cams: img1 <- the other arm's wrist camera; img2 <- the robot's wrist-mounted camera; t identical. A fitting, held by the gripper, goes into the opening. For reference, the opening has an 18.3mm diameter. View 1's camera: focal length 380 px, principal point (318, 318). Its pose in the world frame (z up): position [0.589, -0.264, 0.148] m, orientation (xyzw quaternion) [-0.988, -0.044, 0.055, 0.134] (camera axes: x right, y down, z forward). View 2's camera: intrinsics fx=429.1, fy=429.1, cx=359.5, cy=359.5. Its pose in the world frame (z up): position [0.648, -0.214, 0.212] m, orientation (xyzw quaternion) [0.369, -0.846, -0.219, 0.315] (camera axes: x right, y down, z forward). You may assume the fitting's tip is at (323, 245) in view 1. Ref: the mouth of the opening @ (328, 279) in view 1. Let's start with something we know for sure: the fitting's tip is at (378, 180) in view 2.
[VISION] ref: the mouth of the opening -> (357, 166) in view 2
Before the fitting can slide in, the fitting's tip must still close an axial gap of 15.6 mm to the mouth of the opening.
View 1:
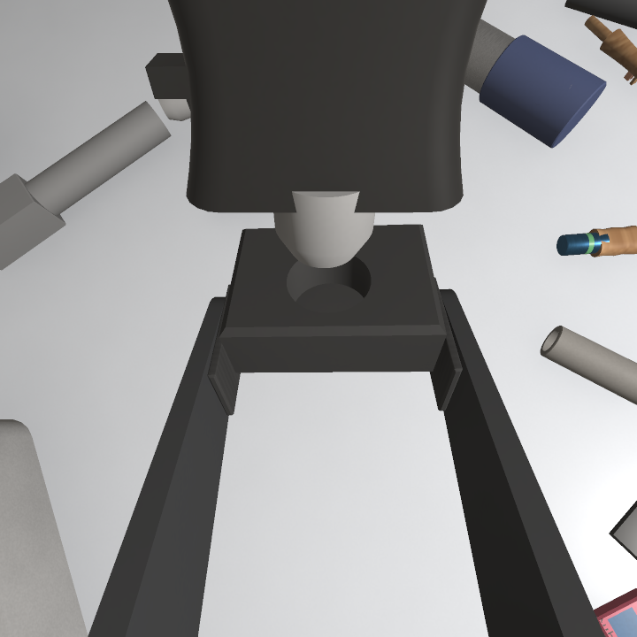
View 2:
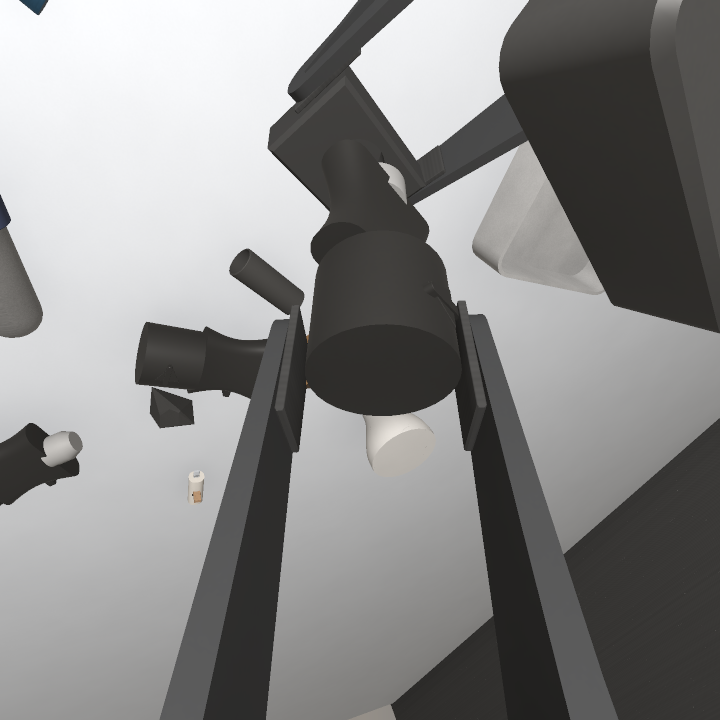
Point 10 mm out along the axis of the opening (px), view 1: (327, 244)
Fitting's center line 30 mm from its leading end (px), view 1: (326, 33)
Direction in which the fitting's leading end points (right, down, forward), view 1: [0.00, 0.65, 0.76]
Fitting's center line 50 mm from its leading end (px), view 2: (380, 294)
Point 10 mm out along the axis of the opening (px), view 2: (359, 183)
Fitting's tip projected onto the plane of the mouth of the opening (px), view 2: (373, 154)
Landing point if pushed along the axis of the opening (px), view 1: (327, 303)
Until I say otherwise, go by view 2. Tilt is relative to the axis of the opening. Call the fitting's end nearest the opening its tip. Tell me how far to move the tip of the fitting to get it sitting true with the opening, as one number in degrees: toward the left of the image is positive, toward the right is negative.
5°
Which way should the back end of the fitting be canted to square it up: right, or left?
It should be canted right.
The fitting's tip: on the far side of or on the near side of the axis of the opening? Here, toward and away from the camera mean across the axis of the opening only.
Near side
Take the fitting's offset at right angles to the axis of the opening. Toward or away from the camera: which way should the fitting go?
Away from the camera
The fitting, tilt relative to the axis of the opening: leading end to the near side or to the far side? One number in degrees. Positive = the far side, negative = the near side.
+1
